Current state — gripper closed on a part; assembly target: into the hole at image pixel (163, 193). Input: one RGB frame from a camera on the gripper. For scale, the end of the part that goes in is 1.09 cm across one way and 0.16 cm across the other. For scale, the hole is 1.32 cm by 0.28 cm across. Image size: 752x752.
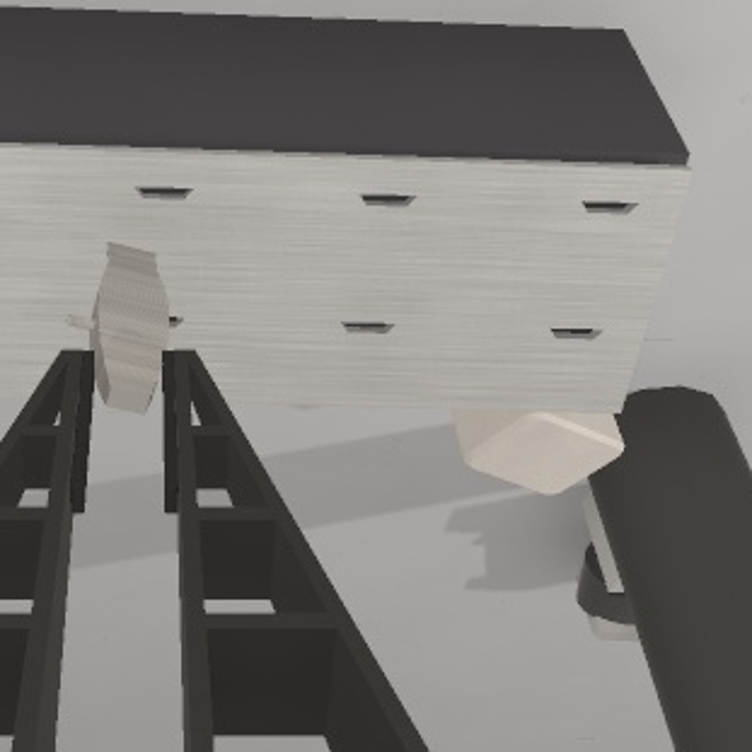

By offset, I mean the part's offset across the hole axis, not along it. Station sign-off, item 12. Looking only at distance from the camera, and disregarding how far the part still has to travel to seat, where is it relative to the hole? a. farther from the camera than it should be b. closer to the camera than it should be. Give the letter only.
a
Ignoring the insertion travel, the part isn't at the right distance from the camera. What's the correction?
Bring it closer to the camera.
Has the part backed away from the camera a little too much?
Yes
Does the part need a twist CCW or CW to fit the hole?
It needs a 13° twist CCW.
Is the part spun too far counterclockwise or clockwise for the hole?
Clockwise
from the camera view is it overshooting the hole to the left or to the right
to the left
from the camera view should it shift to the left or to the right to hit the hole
to the right
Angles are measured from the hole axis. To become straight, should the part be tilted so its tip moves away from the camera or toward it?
It should be tilted so its tip moves toward the camera.
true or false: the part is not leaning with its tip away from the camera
false
